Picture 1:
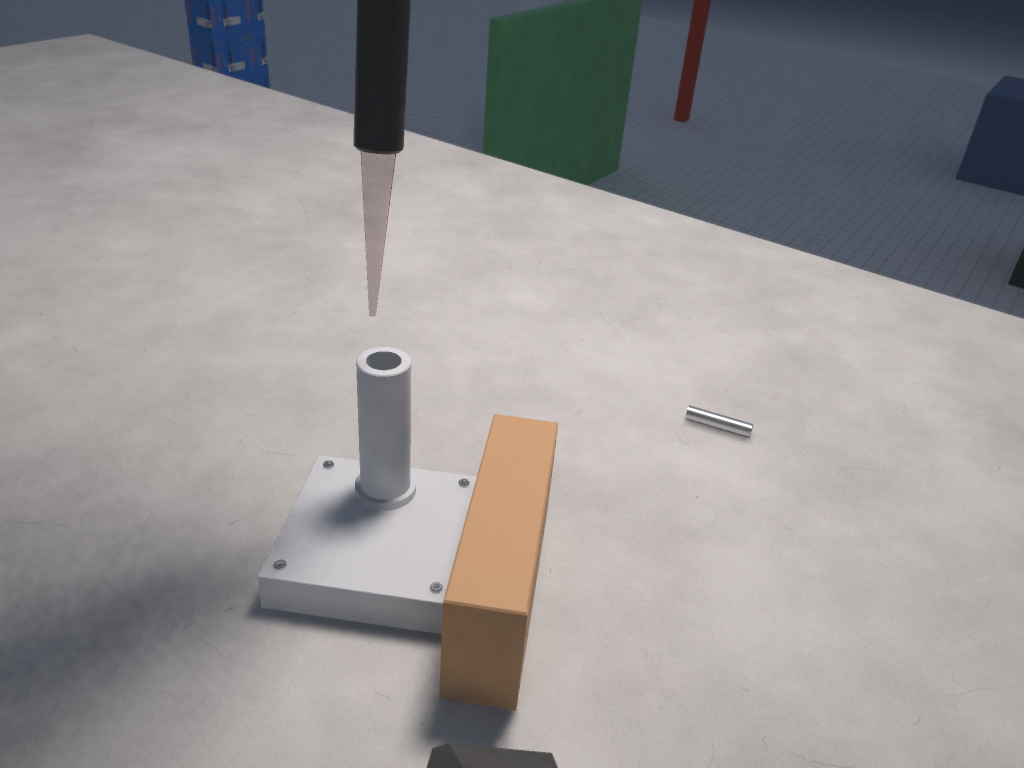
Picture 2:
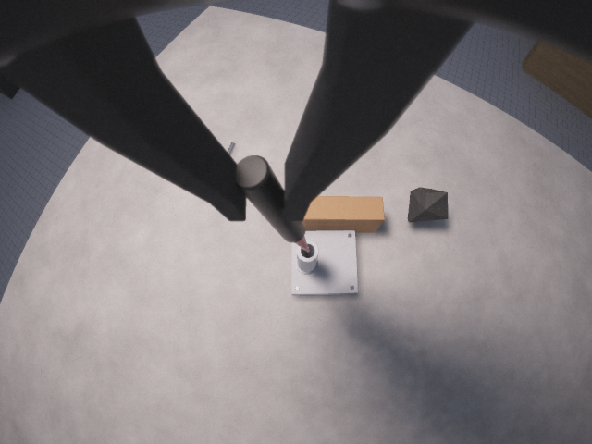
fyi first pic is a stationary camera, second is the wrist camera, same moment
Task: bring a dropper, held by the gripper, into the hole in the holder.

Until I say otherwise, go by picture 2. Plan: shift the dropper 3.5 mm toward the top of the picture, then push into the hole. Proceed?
Not yet. Swing the dropper's tail end 10 deg to the right, pivoting on its leading end. Then make that move, and guide it straight in.
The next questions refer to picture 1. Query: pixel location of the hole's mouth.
(383, 360)
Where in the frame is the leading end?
(372, 315)
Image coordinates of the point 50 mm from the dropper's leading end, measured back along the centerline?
(378, 154)
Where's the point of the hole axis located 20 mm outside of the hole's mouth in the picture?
(383, 306)
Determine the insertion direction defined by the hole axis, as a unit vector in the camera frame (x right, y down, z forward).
[-0.07, 0.83, 0.55]
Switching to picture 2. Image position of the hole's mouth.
(307, 250)
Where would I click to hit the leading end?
(307, 250)
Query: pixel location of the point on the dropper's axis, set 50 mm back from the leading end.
(294, 231)
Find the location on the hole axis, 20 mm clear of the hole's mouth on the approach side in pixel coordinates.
(308, 244)
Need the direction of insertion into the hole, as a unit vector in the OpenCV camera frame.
[0.02, 0.31, 0.95]
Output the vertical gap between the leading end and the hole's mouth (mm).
16.3 mm
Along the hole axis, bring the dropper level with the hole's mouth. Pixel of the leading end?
(307, 255)
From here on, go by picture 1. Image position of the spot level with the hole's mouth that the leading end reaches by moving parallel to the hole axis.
(373, 359)
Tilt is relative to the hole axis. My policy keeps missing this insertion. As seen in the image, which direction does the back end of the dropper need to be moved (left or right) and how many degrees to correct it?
Left, 3 degrees
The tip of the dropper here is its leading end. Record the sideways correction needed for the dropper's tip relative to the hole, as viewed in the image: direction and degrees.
Right, 3°
